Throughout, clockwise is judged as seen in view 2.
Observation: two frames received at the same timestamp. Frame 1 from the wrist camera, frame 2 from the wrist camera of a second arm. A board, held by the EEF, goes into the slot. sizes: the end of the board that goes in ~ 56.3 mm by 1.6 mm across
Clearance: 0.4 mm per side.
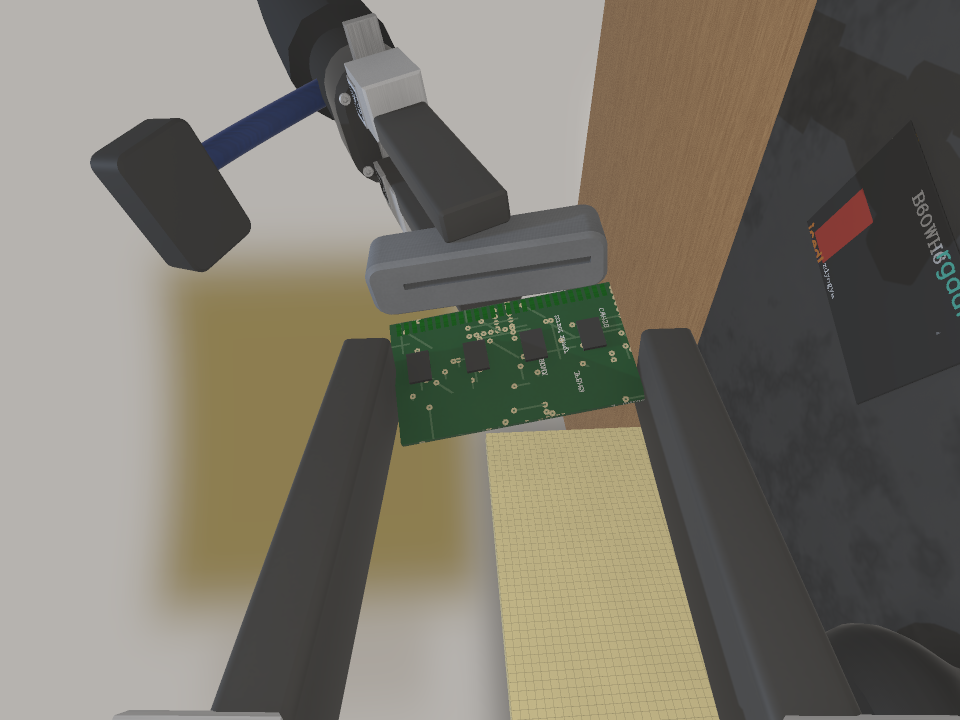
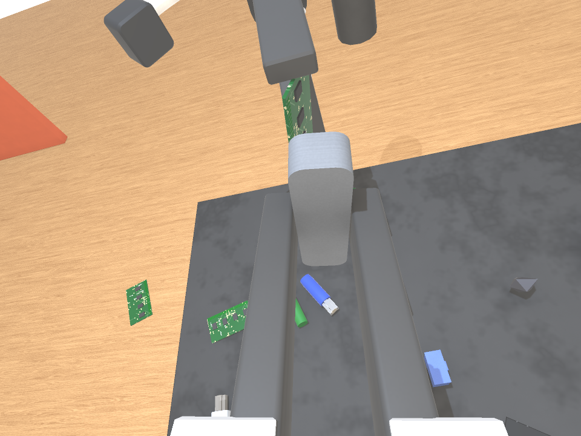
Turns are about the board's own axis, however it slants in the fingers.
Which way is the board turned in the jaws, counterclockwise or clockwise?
Clockwise
